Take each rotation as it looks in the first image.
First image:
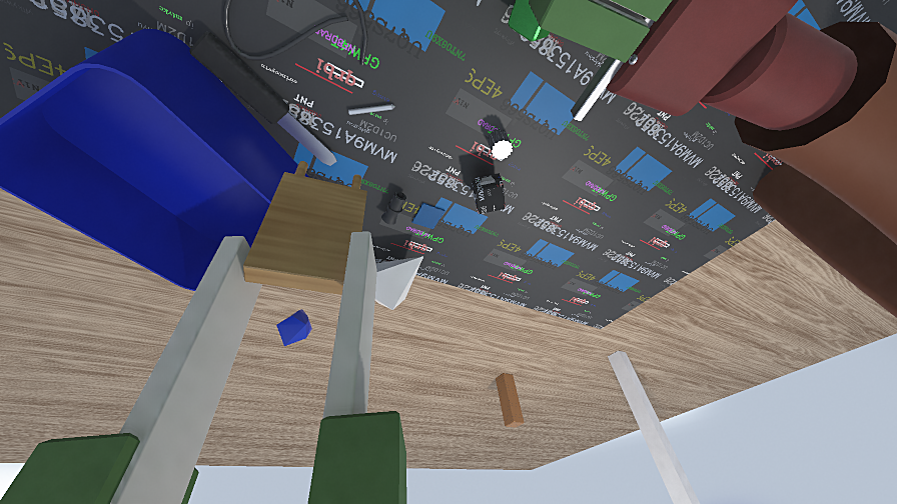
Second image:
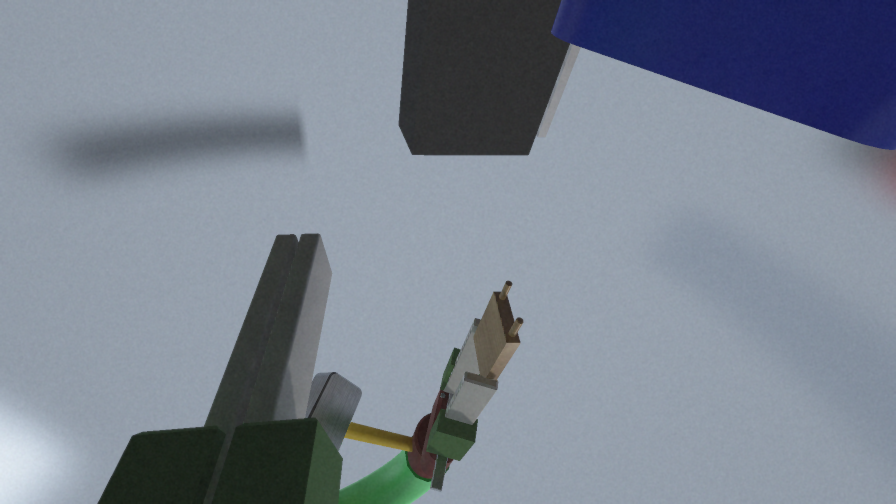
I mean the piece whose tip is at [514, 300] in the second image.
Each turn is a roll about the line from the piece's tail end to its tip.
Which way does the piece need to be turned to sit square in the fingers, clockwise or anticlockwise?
anticlockwise
